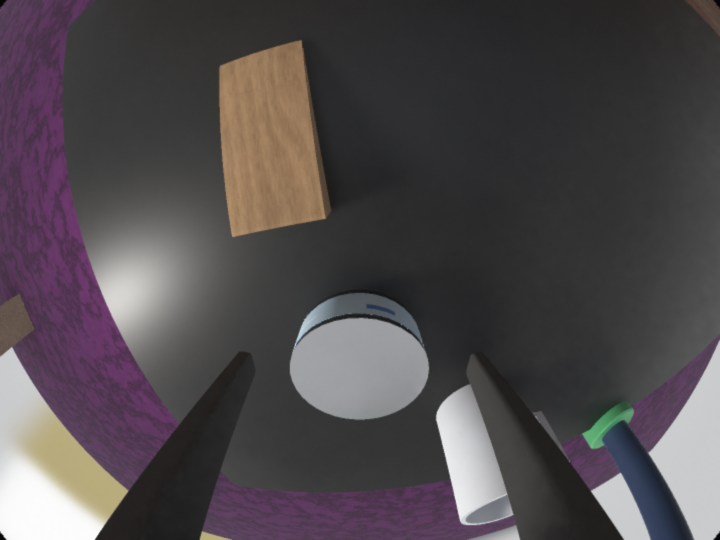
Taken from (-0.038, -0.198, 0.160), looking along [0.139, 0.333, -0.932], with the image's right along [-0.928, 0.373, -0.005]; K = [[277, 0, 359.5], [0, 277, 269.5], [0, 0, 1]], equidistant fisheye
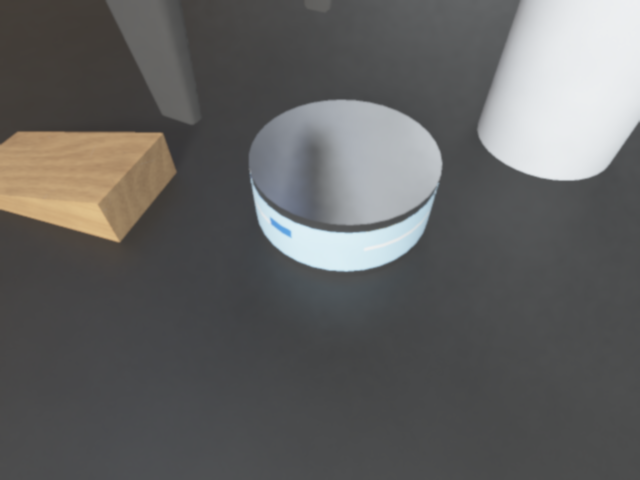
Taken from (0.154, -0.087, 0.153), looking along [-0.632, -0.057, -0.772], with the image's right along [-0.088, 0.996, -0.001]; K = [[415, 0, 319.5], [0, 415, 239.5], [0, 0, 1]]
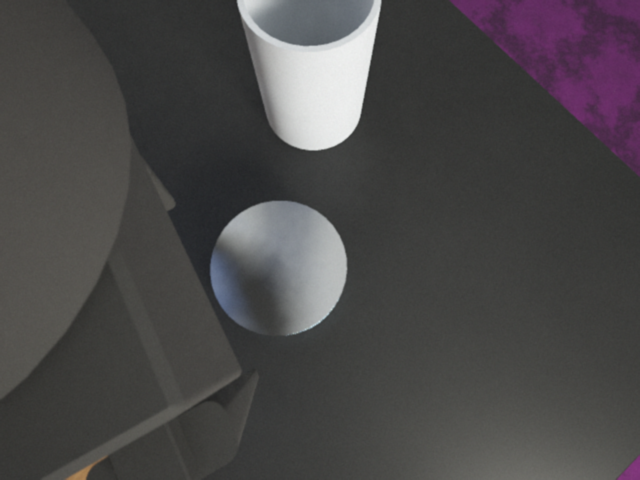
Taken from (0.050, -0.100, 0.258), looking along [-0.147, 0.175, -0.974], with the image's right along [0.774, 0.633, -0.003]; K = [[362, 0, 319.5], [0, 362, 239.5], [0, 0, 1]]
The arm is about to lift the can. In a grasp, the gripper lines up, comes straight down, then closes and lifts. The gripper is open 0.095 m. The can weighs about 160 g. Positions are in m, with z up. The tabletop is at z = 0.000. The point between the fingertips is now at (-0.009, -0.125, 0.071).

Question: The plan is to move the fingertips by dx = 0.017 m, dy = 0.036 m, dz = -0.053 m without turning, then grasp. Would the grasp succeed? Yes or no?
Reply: Yes
